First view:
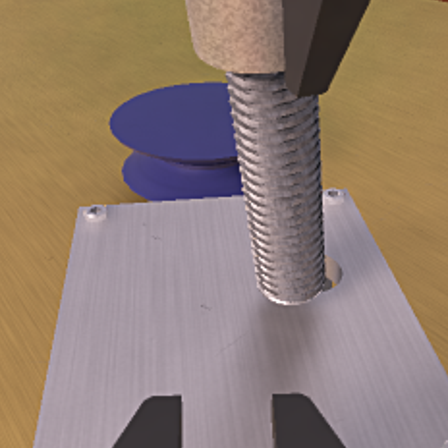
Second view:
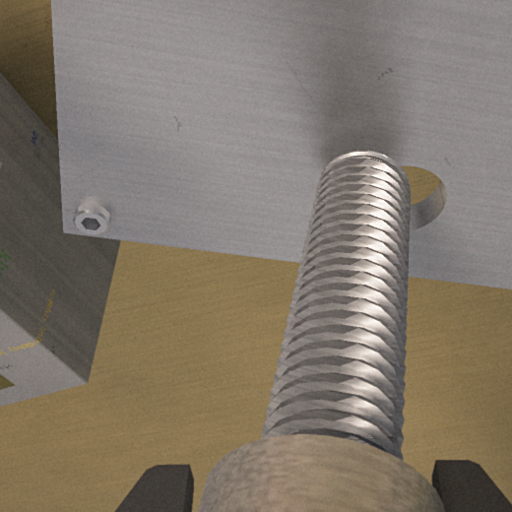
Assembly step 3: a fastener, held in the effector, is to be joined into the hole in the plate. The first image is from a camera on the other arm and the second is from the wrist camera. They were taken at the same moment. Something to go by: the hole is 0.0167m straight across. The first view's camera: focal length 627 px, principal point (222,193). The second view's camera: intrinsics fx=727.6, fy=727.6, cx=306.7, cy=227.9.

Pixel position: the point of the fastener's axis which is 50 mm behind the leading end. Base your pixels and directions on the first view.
(273,91)
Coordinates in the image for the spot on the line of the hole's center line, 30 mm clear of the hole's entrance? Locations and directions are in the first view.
(314,161)
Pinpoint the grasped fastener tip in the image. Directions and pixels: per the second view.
(364,188)
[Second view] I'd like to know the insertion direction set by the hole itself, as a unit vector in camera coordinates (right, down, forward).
[-0.01, -0.72, 0.70]
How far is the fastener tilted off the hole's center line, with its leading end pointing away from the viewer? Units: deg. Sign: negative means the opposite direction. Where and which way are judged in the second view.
10
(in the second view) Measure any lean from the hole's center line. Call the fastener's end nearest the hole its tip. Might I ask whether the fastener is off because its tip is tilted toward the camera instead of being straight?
No
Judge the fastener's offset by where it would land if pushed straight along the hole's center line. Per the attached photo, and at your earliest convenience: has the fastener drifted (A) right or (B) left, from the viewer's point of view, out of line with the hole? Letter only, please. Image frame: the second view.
B
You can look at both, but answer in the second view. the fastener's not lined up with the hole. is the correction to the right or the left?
to the right
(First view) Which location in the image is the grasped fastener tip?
(291,279)
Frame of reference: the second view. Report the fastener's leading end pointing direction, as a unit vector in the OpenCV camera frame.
[0.13, -0.59, 0.80]
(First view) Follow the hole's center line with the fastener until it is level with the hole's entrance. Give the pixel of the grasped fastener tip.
(290,296)
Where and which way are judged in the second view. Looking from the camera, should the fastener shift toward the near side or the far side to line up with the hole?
Far side
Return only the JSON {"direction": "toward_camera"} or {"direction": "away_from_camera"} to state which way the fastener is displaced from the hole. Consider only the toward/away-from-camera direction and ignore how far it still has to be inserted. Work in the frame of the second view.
{"direction": "toward_camera"}
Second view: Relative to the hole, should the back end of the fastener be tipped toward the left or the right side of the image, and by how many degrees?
Toward the right side, 7 degrees
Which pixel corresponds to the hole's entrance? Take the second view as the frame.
(400,200)
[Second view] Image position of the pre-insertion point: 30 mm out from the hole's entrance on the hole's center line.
(420,335)
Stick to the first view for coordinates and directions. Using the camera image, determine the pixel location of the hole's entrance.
(307,271)
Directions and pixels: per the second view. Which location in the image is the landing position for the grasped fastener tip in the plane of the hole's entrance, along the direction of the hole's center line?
(362,169)
